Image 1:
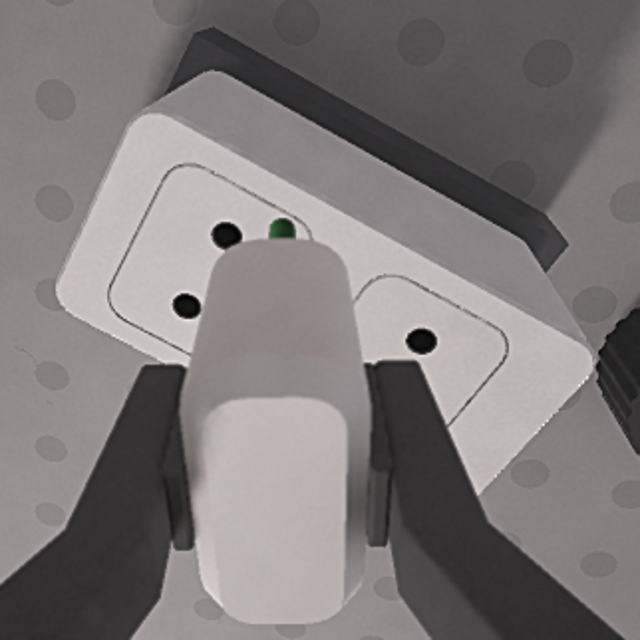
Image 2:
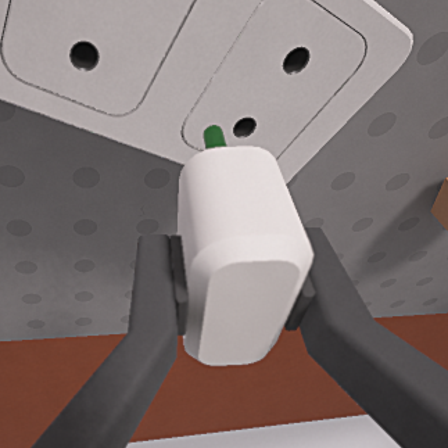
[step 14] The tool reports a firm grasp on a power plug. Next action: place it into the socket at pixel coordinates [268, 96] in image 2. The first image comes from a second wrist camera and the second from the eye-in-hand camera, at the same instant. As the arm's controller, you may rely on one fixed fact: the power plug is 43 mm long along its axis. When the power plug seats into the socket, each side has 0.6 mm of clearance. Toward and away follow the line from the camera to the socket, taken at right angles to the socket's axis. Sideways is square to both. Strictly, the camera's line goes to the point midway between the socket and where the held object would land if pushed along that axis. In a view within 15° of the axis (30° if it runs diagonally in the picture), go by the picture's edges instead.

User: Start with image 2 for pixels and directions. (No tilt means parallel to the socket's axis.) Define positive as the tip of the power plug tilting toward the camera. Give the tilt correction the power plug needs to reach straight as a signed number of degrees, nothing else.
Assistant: 6
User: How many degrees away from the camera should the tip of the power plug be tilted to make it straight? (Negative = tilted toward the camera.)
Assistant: -6°
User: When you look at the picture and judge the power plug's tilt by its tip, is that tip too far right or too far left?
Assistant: The tip is too far right.
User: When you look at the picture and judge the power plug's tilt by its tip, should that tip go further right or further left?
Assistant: The tip should go further left.
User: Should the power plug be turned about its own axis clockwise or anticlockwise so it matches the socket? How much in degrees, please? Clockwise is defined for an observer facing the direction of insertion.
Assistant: 30 degrees clockwise
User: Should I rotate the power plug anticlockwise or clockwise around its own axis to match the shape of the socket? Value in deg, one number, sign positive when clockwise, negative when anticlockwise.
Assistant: 30
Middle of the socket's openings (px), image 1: (206, 272)
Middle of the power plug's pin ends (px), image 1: (283, 277)
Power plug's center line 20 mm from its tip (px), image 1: (282, 358)
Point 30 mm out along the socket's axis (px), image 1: (156, 369)
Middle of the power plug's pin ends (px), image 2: (208, 168)
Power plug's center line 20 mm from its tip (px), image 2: (221, 226)
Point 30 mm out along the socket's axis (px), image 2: (316, 176)
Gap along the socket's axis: 0.0146 m
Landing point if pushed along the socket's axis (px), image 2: (195, 132)
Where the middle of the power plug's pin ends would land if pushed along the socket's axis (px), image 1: (293, 239)
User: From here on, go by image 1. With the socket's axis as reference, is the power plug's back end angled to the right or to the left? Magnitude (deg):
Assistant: 7 degrees right
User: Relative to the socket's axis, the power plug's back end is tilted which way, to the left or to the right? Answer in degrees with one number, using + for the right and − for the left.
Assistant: 7
